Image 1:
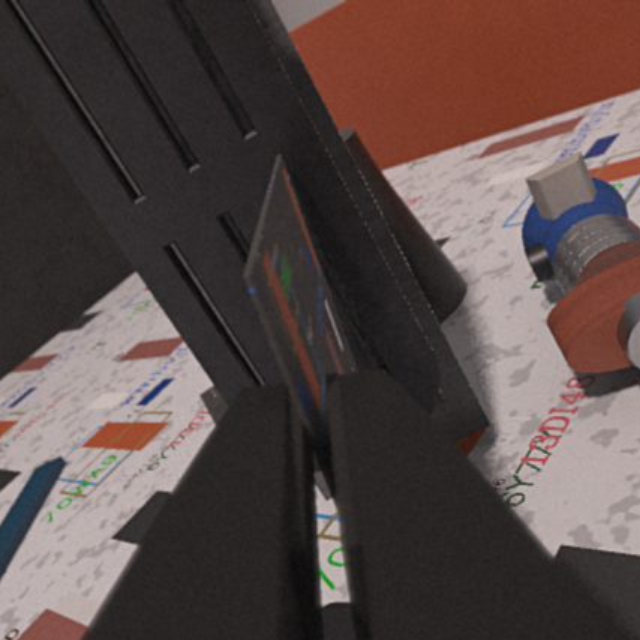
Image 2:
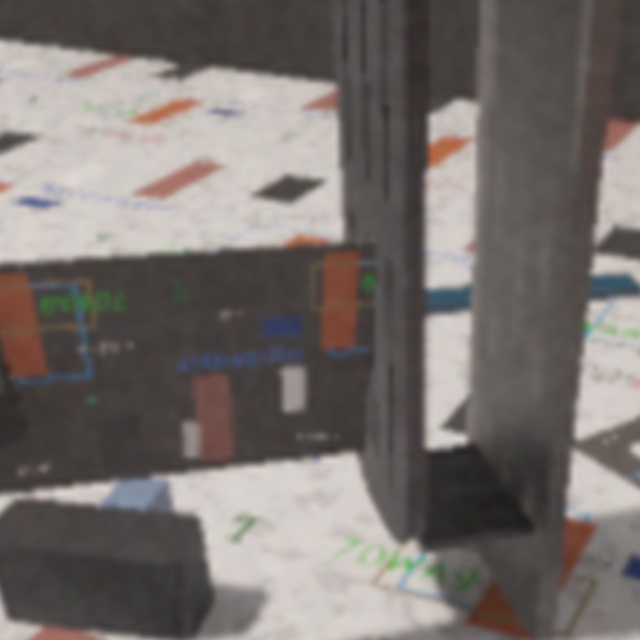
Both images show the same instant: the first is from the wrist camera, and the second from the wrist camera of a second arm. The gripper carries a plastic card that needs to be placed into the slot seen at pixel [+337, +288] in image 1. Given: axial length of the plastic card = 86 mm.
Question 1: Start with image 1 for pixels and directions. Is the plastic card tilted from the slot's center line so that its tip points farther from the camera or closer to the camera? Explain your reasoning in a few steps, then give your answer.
Tip at (320, 271)
50 mm back along its center line: (322, 358)
If it were straight, that would be at (328, 367)
The difference has a component of 9.5 px closer to the camera
At about 5.4 px/mm, that's 9.5 / 5.4 = 1.8 mm
Its tail end leans asin(1.8 / 50) = 2° that way, so its tip points farther from the camera
Answer: Farther
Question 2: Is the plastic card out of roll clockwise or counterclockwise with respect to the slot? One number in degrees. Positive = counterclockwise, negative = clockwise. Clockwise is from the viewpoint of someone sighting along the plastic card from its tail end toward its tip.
-10
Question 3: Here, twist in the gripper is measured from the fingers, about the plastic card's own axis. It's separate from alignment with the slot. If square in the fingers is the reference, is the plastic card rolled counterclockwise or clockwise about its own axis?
Counterclockwise
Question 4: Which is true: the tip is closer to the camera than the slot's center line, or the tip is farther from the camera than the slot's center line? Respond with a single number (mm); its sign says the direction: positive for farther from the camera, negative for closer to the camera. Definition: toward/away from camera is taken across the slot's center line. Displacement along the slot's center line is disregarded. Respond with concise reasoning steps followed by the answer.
Image 1: tip at (320, 271), slot at (337, 288)
Image 2: tip at (371, 354), slot at (390, 382)
Let g be the gap along the axis, d the offset away from image 1's camera, and s the offset to the right in image 1
s ≈ -3.5 mm
In image 1 it looks -4.4 mm out along the axis: 0.34 g + 0.94 d + 0.03 s = -4.4
In image 2 it looks 3.3 mm out along the axis: 0.97 g + 0.19 d - 0.16 s = 3.3
Solving: g = 4.0 mm, d = -6.0 mm
Answer: -6.0
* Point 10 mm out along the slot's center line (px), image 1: (339, 304)
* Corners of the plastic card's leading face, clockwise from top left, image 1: (279, 161), (283, 160), (357, 369), (354, 370)
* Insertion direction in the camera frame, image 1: [-0.01, -0.45, 0.90]
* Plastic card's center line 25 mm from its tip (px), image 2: (259, 365)
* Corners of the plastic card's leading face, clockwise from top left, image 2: (377, 244), (378, 246), (366, 448), (365, 446)
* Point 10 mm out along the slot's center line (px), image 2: (347, 388)
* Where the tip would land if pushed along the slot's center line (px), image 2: (388, 352)
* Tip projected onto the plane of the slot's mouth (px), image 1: (320, 265)
